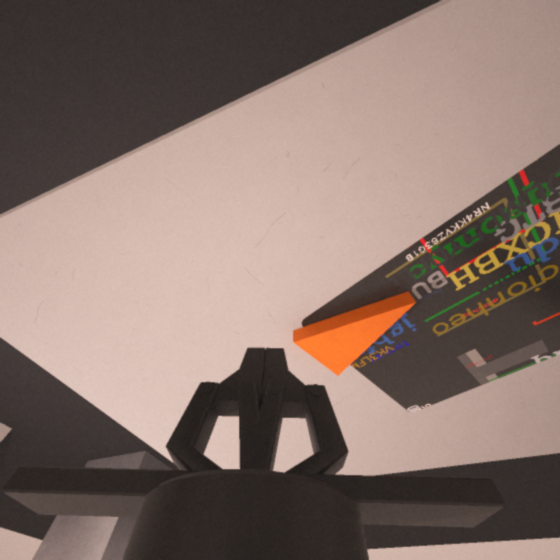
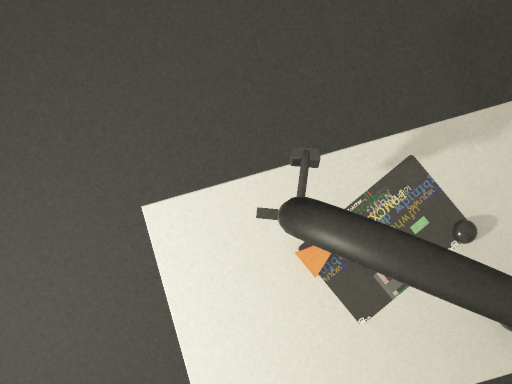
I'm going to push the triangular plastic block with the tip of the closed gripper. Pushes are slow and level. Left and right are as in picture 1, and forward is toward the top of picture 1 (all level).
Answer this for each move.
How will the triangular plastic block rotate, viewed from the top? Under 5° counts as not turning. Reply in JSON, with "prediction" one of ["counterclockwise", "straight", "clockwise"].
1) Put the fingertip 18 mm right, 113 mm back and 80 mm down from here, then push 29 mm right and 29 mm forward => {"prediction": "straight"}
